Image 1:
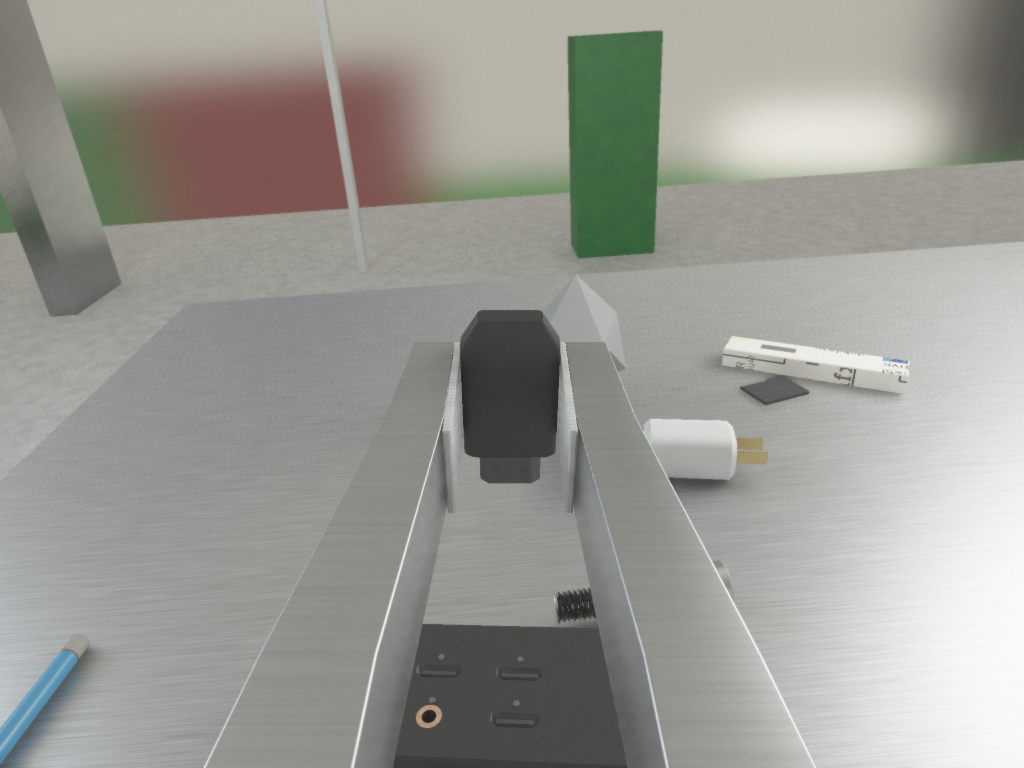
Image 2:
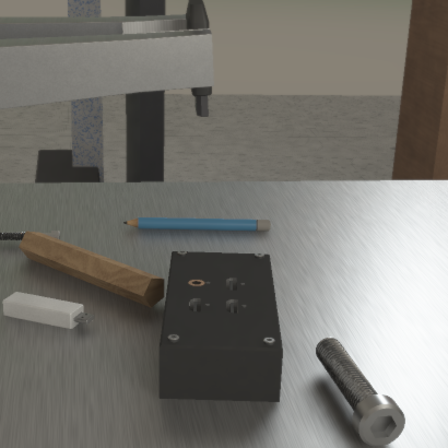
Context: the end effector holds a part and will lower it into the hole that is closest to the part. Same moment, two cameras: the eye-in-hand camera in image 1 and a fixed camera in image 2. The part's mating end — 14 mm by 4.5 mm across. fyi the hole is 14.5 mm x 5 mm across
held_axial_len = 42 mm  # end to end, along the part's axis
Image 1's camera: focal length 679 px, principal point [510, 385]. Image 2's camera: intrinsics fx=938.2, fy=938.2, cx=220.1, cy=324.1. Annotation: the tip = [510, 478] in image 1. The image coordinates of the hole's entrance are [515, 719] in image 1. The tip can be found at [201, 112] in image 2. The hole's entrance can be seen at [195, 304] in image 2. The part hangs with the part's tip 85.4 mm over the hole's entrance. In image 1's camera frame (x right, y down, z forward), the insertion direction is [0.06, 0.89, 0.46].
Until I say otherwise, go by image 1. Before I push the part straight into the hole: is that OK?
No. Swing the part's back end 3° left and 5° away from the camera, pivoting on its tip. Turn it 5° clockwise, as seen from its back end. Move the part 3.6 mm left. Then slide it straight in.
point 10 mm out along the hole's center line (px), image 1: [513, 696]
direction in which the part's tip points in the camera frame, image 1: [0.00, 0.85, 0.53]
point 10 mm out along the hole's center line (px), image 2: [195, 283]
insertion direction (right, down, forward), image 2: [-0.04, 0.91, 0.42]
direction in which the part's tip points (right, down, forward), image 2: [0.04, 0.88, 0.48]
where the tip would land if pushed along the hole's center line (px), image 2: [196, 308]
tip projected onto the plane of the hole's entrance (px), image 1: [527, 718]
